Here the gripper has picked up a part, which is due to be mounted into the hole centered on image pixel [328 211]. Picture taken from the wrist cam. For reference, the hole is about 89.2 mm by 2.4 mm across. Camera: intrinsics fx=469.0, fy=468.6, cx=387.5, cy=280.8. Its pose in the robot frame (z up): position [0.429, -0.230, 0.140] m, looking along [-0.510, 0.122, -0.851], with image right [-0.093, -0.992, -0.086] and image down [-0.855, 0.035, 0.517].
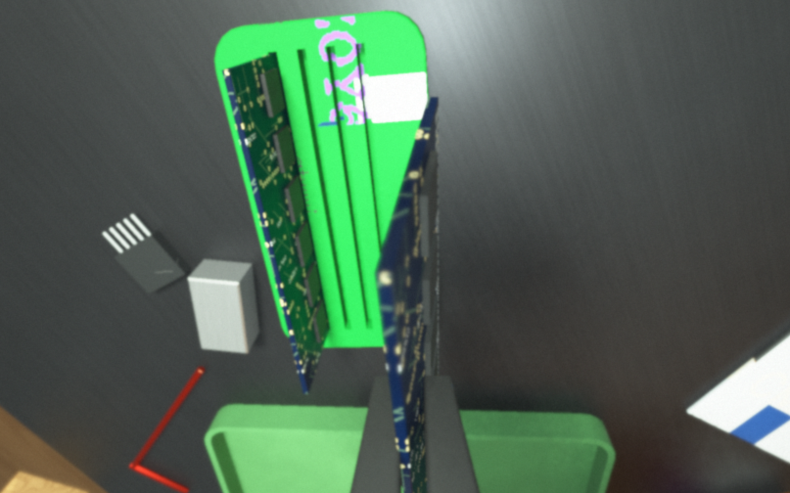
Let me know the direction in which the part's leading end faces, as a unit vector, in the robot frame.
[0.22, -0.12, -0.97]
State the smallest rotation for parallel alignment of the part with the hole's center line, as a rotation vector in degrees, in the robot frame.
[7, 13, 0]
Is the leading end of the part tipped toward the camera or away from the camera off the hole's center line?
toward
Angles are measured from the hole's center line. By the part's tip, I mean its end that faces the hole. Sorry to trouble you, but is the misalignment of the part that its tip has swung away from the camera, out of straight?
No
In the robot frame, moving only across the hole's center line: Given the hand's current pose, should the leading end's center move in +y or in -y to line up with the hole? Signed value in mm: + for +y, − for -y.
32
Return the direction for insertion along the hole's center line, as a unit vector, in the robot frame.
[0.00, 0.00, -1.00]
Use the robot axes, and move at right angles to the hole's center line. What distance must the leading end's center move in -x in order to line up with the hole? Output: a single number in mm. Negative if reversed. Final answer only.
-3
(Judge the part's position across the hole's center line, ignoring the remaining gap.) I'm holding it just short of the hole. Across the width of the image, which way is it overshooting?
To the right.
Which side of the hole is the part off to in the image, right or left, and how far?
Right, 31 mm
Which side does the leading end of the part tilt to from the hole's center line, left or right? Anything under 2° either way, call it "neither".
right
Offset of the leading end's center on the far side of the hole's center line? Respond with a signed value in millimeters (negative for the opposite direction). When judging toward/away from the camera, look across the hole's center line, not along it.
-8
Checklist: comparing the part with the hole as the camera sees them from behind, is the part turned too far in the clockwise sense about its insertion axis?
Yes
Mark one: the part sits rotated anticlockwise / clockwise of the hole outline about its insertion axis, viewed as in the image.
clockwise
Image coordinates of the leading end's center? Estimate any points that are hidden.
x=434, y=303
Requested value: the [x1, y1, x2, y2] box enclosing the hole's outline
[297, 54, 351, 326]
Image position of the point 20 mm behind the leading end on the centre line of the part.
x=422, y=383
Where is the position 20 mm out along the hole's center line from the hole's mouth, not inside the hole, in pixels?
x=313, y=240
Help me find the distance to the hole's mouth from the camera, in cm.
14.5 cm
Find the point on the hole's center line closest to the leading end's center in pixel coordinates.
x=285, y=297
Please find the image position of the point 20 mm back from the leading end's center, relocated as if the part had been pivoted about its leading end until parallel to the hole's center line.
x=434, y=366
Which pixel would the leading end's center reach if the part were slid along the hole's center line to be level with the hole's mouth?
x=435, y=213
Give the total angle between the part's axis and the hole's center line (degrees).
15
